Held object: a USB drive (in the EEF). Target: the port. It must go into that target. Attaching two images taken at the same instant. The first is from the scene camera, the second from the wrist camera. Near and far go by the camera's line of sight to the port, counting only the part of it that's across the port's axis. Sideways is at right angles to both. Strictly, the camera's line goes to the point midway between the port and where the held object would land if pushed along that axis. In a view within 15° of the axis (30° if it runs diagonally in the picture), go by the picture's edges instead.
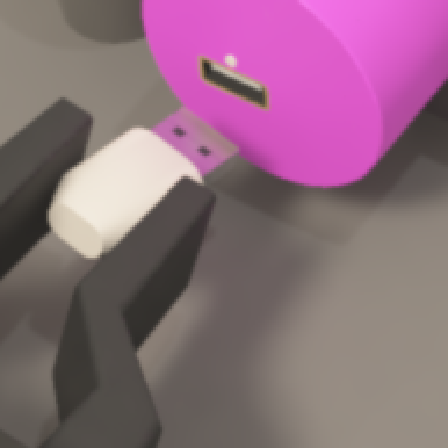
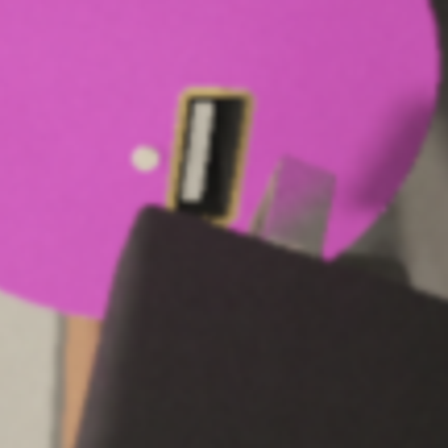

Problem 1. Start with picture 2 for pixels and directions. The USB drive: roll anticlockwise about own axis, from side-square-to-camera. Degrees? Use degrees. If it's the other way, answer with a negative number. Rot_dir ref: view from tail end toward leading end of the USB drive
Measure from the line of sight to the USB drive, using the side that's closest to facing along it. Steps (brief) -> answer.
Across its leading end, its midline runs from (256, 207) to (309, 228)
Square to the camera, that would run from (255, 211) to (311, 224)
So it's rolled about 11° clockwise
Answer: -11
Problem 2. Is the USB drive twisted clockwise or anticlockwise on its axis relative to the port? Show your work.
Across its leading end, its midline runs from (256, 207) to (309, 228)
Matched to the port, that would run from (255, 212) to (311, 223)
So it's rolled about 13° clockwise
Answer: clockwise
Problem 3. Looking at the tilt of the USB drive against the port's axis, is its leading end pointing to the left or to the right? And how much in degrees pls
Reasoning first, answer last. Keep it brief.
Leading end at (283, 218)
10 mm back along its center line: (264, 303)
If it were straight, that would be at (303, 304)
The difference has a component of 38.0 px to the left
At about 13.87 px/mm, that's 38.0 / 13.87 = 2.7 mm
Its tail end leans asin(2.7 / 10) = 16° that way, so its leading end points to the right
Answer: right, 16°
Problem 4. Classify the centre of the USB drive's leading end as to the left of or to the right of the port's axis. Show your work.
Leading end at (283, 218), port at (209, 158)
Gap along the axis ≈ 8.2 mm
Pushed straight in, it lands at (268, 157)
Its miss has a component of 58.9 px to the right
Scale that way ≈ 12.08 px/mm
Offset = 58.9 / 12.08 = 4.9 mm
Answer: right
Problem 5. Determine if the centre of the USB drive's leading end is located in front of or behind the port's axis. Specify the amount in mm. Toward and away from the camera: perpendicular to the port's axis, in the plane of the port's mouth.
behind, 1.2 mm
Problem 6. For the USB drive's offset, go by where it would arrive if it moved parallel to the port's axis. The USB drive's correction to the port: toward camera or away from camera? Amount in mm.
Toward camera, 1.2 mm.
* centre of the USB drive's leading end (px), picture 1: (209, 137)
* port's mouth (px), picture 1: (233, 83)
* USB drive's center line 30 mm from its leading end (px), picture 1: (94, 217)
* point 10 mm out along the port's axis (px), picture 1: (199, 122)
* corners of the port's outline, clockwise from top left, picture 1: (201, 57), (264, 87), (266, 108), (203, 78)
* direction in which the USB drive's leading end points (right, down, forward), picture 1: [0.55, -0.52, 0.66]
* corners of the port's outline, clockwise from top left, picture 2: (188, 94), (247, 96), (229, 218), (172, 217)
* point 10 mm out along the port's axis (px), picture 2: (222, 234)
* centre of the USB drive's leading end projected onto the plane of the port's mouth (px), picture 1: (237, 105)
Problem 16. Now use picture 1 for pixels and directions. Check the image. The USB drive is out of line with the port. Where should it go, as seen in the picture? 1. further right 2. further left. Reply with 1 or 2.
2
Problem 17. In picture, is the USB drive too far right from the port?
Yes
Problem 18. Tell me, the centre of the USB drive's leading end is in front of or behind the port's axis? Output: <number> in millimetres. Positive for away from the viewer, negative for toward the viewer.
+4.2
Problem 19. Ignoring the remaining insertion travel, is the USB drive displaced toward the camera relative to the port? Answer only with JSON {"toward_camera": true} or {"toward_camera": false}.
{"toward_camera": false}
